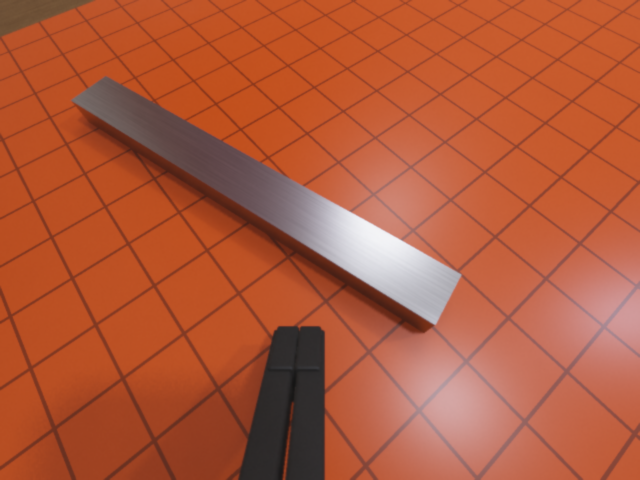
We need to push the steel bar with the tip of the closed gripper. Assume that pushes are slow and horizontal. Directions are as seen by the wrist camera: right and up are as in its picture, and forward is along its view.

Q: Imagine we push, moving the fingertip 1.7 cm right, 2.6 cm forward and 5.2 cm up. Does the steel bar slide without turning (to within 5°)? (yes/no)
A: no

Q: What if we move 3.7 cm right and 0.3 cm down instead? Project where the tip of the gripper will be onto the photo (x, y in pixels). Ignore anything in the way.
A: (394, 348)

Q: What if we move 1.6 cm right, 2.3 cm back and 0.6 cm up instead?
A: (344, 346)

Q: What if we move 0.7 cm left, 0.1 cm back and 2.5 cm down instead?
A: (280, 406)

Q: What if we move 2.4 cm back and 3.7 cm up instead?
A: (294, 249)
